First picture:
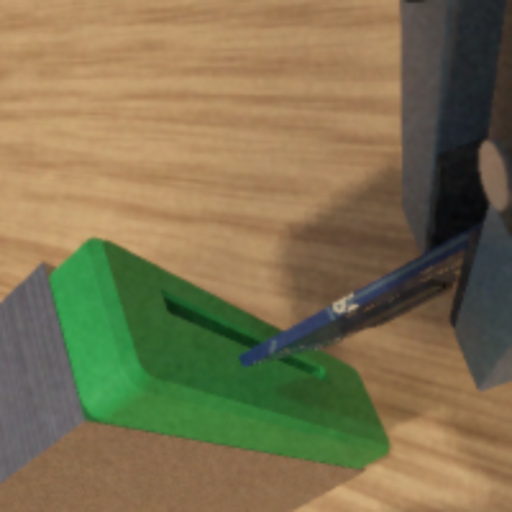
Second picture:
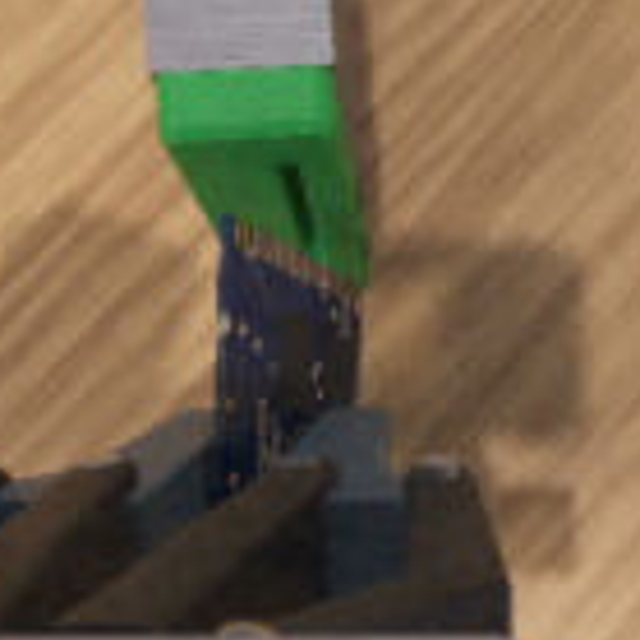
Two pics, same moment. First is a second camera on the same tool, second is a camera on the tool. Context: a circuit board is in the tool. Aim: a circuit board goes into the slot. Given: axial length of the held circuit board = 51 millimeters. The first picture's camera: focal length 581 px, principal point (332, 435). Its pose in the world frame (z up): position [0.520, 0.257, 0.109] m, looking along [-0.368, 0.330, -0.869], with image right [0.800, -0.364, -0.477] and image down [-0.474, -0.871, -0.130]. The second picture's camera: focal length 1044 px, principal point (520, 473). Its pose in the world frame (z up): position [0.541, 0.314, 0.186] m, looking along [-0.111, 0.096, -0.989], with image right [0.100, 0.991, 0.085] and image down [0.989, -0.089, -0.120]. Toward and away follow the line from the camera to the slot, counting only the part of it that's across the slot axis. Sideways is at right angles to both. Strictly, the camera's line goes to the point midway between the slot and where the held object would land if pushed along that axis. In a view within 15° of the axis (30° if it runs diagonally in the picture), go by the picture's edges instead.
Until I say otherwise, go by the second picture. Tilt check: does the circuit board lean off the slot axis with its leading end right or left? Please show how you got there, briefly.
Leading end at (298, 253)
20 mm back along its center line: (296, 389)
If it were straight, that would be at (309, 387)
The difference has a component of 13.2 px left
At about 7.03 px/mm, that's 13.2 / 7.03 = 1.9 mm
Its rear end leans asin(1.9 / 20) = 5° that way, so its leading end points right
Answer: Right
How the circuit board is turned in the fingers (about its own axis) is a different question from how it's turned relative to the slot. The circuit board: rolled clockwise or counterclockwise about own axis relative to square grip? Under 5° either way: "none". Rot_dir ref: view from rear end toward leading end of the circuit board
Counterclockwise
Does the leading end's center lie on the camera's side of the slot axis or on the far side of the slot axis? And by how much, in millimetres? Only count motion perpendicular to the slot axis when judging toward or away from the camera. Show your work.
The second picture: leading end at (298, 253), slot at (304, 221)
The first picture: leading end at (296, 349), slot at (260, 344)
Let g be the gap along the axis, d the offset away from the second picture's camera, and s the offset to the right in the second picture
s ≈ -1.2 mm
In the second picture it looks 4.5 mm out along the axis: 0.94 g + 0.35 d = 4.5
In the first picture it looks 3.7 mm across the axis (down is positive): 0.62 d - 0.79 s = 3.7
Solving: g = 3.1 mm, d = 4.4 mm
Answer: Far side, 4.4 mm
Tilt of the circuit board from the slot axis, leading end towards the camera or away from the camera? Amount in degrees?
Towards, 2°
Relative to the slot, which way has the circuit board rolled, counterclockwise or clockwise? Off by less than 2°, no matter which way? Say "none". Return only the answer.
Counterclockwise
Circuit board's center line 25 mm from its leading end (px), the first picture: (444, 270)
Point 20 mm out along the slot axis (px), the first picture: (370, 267)
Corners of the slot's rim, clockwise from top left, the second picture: (275, 166), (296, 164), (327, 264), (311, 265)
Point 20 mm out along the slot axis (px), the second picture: (315, 358)
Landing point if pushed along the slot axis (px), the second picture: (297, 232)
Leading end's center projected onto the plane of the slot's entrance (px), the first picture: (280, 360)
